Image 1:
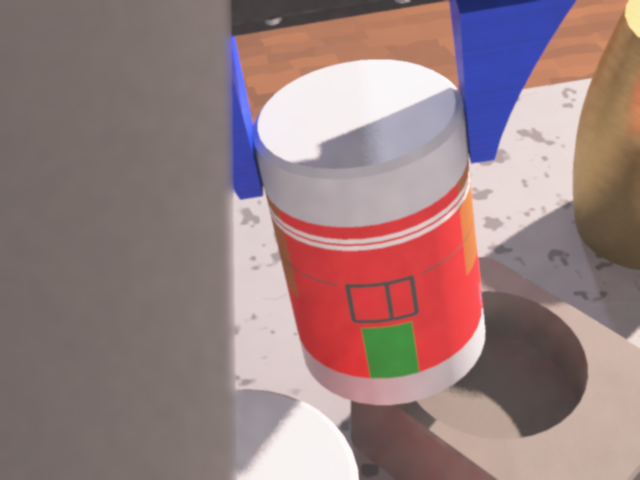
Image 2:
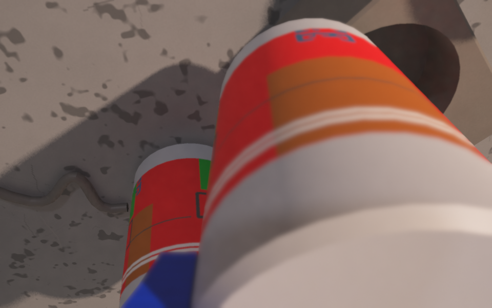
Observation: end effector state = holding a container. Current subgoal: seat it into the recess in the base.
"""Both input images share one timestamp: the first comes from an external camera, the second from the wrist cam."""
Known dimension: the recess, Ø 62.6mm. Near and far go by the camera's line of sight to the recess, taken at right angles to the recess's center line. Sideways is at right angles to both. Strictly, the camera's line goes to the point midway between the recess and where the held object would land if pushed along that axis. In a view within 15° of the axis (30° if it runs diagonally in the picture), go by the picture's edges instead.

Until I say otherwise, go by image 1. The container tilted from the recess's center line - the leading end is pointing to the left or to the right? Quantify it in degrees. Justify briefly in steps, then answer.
Leading end at (393, 341)
50 mm back along its center line: (374, 224)
If it were straight, that would be at (398, 237)
The difference has a component of 26.7 px to the left
At about 3.28 px/mm, that's 26.7 / 3.28 = 8.1 mm
Its back end leans asin(8.1 / 50) = 9° that way, so its leading end points to the right
=> 9° right
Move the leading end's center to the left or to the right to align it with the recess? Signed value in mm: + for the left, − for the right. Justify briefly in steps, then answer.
Leading end at (393, 341), recess at (493, 361)
Gap along the axis ≈ 5.8 mm
Pushed straight in, it lands at (392, 352)
Its miss has a component of 101.0 px to the left
Scale that way ≈ 3.0 px/mm
Offset = 101.0 / 3.0 = 33.7 mm
=> -33.7
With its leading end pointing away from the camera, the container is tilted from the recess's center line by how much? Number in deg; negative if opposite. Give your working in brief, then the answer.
Leading end at (393, 341)
50 mm back along its center line: (374, 224)
If it were straight, that would be at (398, 237)
The difference has a component of 12.9 px further from the camera
At about 2.34 px/mm, that's 12.9 / 2.34 = 5.5 mm
Its back end leans asin(5.5 / 50) = 6° that way, so its leading end points nearer to the camera
=> -6
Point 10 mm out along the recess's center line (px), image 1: (496, 342)
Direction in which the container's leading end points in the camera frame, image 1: [0.16, 0.78, 0.61]
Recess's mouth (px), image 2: (380, 101)
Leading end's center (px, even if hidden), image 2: (303, 103)
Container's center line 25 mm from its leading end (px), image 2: (314, 139)
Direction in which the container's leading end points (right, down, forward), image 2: [0.00, -0.55, 0.83]
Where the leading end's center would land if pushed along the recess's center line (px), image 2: (299, 95)
